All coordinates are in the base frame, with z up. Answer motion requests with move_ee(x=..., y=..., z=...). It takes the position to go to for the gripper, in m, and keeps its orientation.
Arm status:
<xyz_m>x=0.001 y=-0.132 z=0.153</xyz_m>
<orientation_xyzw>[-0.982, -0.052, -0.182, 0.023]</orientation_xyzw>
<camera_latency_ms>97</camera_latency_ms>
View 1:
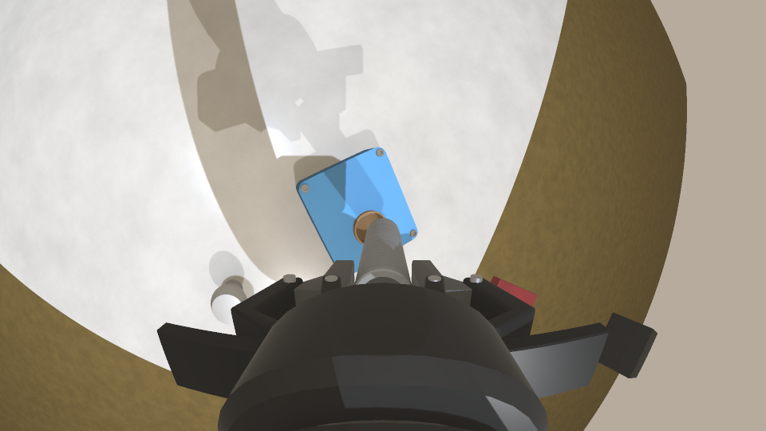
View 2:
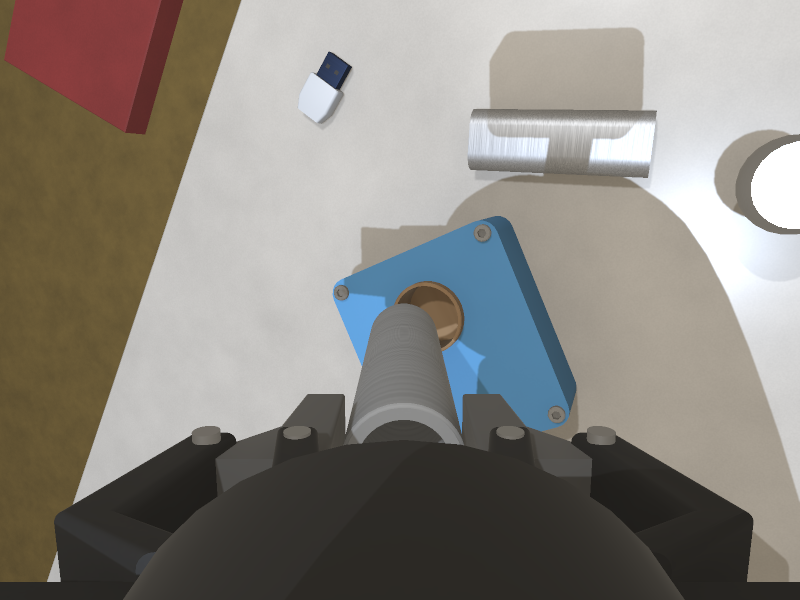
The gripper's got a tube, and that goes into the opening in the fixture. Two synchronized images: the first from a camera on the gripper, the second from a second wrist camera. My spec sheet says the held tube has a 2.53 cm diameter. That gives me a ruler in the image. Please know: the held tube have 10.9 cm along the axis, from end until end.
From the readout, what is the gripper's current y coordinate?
-0.132 m

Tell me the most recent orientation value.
[-0.982, -0.052, -0.182, 0.023]

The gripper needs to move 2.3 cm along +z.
move_ee(x=0.001, y=-0.132, z=0.176)
